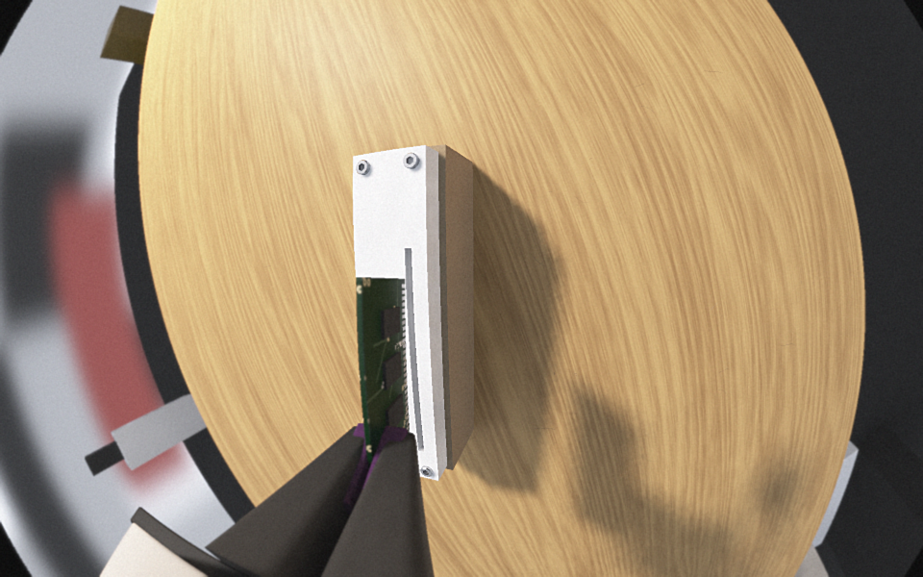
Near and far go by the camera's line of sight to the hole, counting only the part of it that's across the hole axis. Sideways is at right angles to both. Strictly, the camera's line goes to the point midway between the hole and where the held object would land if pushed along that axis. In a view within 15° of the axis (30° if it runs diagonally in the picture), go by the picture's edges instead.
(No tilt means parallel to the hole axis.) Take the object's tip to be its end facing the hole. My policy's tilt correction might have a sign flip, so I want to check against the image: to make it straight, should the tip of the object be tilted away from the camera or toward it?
The tip should be tilted toward the camera.
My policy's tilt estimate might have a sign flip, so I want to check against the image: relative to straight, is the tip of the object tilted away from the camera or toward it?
The tip is tilted away from the camera.
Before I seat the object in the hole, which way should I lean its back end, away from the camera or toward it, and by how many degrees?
Away from the camera, by 15 degrees.
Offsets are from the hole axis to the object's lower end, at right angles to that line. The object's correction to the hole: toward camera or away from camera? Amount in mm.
Toward camera, 1.8 mm.
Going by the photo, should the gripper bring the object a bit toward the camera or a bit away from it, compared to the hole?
A bit toward the camera, 1.8 mm.
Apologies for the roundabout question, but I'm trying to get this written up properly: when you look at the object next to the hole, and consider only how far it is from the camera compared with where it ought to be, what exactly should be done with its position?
Move it closer to the camera
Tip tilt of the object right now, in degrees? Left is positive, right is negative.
+2°
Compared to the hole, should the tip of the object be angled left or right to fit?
Right.
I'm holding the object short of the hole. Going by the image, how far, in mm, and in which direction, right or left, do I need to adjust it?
9.8 mm, left
